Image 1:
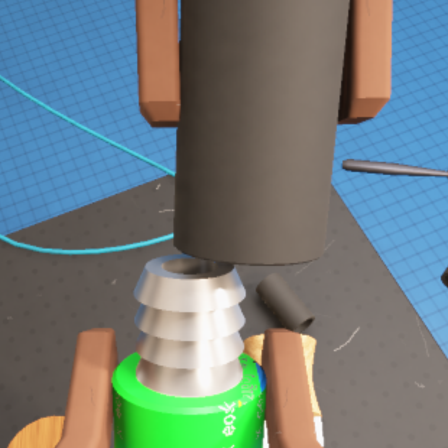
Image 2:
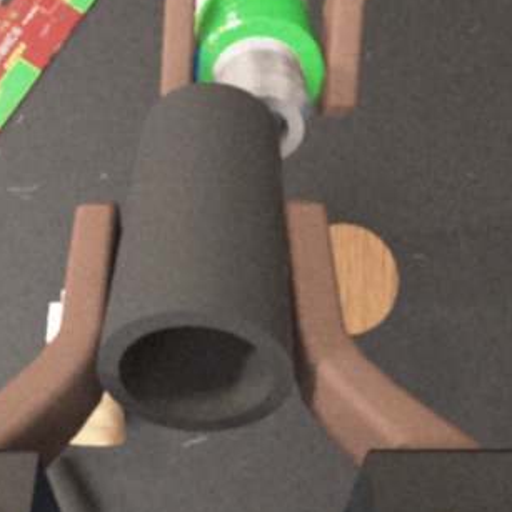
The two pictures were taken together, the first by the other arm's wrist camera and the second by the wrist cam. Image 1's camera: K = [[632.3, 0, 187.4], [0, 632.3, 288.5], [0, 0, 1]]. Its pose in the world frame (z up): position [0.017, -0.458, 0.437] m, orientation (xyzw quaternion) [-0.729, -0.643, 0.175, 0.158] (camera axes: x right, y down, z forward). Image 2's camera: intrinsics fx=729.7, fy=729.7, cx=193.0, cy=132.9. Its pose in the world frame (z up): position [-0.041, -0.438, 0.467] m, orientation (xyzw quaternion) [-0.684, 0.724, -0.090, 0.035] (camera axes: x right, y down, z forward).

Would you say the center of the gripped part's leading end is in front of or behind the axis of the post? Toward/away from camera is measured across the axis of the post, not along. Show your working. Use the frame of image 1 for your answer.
Image 1: leading end at (247, 248), post at (189, 265)
Image 2: leading end at (211, 138), post at (263, 130)
Let g be the gap along the axis, d the offset away from image 1's camera, and s the offset to the right in image 1
s ≈ 7.5 mm
In image 1 it looks 2.3 mm out along the axis: 0.96 g + 0.29 d - 0.01 s = 2.3
In image 2 it looks 0.4 mm out along the axis: 0.55 g + 0.81 d - 0.2 s = 0.4
Solving: g = 2.2 mm, d = 0.8 mm
So: behind
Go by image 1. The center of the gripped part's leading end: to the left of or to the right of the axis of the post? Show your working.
Leading end at (247, 248), post at (189, 265)
Gap along the axis ≈ 2.3 mm
Pushed straight on, it lands at (247, 265)
Its miss has a component of 57.4 px to the right
Scale that way ≈ 7.68 px/mm
Offset = 57.4 / 7.68 = 7.5 mm
So: right
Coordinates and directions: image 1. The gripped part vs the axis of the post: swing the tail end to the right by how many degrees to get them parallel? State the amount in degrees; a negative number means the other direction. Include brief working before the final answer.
Leading end at (247, 248)
20 mm back along its center line: (258, 86)
If it were straight, that would be at (253, 86)
The difference has a component of 5.5 px to the right
At about 8.37 px/mm, that's 5.5 / 8.37 = 0.7 mm
Its tail end leans asin(0.7 / 20) = 2° that way, so its leading end points to the left
So: -2
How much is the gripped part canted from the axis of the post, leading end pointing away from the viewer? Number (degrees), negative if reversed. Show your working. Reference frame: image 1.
If it were straight, the gripped part would be seen about 75° from end-on
It's seen about 78° from end-on
Its tail end leans 78 - 75 = 3° away from the viewer, so its leading end points toward the viewer
So: -3
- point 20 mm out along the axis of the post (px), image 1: (190, 105)
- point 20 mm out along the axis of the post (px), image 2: (272, 221)
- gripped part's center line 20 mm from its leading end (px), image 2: (204, 238)
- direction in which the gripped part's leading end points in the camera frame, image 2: [0.06, -0.59, 0.80]
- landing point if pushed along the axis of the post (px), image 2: (211, 129)
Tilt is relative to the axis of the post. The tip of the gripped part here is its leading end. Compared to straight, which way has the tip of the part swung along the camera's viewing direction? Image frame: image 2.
Toward the camera
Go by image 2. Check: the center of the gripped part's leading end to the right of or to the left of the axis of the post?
left
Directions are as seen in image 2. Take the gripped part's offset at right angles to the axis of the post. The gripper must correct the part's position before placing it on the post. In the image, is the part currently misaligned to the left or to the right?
To the left
